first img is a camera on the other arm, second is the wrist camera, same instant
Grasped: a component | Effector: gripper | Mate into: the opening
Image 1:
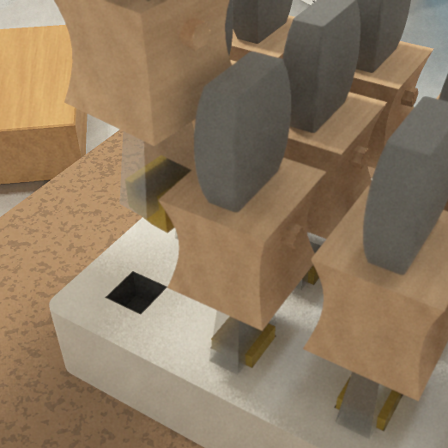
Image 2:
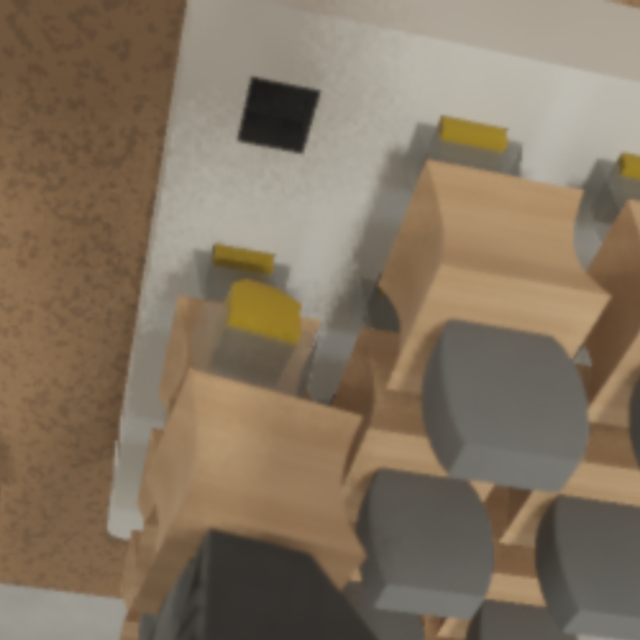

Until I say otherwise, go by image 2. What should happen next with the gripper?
Twist the component 7 degrees anticlockwise, as seen from its rear end. Shift the component 3.0 mm to the right and 10.8 mm nearer to the camera. Then push it straight in.
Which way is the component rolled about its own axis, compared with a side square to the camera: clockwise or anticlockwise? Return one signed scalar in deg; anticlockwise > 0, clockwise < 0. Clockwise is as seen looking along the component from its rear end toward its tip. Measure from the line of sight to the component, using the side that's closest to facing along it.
-17
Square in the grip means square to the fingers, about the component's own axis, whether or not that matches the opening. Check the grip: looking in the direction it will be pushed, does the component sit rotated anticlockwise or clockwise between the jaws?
It sits rotated anticlockwise between the jaws.
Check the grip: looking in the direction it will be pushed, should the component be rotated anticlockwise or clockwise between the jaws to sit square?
It should be rotated clockwise between the jaws.
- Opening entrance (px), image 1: [136, 292]
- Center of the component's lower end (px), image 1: [166, 223]
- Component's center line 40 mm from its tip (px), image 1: [147, 29]
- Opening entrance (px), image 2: [277, 116]
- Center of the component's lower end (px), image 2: [256, 294]
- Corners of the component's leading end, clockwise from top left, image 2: [246, 278], [276, 287], [265, 310], [236, 302]
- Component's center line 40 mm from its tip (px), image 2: [246, 520]
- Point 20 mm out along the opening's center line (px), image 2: [278, 202]
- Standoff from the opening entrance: 25.6 mm
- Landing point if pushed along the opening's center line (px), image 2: [257, 183]
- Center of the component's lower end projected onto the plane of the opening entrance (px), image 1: [175, 312]
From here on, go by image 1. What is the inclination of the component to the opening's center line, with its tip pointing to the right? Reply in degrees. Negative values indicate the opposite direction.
0
